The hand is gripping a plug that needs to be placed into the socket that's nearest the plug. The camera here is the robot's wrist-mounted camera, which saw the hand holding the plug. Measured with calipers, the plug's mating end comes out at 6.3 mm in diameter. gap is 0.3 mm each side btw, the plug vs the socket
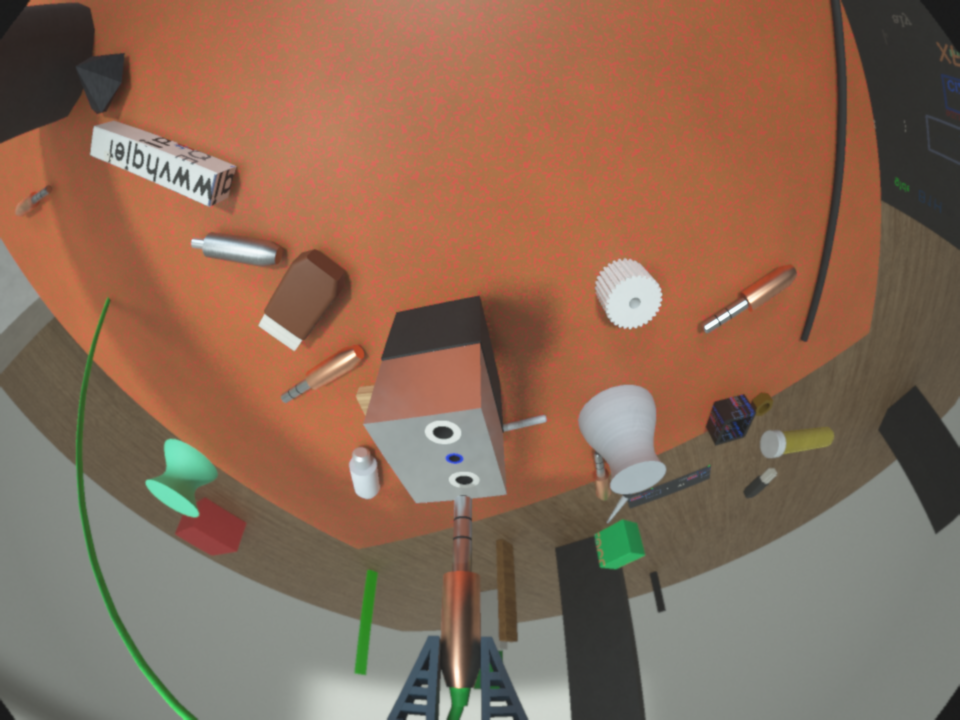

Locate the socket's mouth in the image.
(464, 480)
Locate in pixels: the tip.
(463, 497)
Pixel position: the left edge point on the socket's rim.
(455, 479)
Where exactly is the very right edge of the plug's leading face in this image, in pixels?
(469, 497)
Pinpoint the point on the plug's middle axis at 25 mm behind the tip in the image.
(462, 562)
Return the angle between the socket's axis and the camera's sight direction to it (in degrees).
57.9°
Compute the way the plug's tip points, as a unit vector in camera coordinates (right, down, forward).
[0.00, -0.65, 0.76]
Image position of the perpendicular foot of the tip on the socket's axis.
(463, 501)
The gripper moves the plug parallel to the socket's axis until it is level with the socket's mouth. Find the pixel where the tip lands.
(463, 476)
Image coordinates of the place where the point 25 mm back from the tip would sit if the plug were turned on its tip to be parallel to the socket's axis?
(462, 562)
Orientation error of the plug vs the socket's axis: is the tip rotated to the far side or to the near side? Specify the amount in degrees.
0.0°
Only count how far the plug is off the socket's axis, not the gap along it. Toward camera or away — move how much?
2.8 mm away from the camera.
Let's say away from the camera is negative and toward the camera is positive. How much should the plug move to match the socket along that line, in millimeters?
-2.8 mm
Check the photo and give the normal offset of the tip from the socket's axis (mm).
2.8 mm
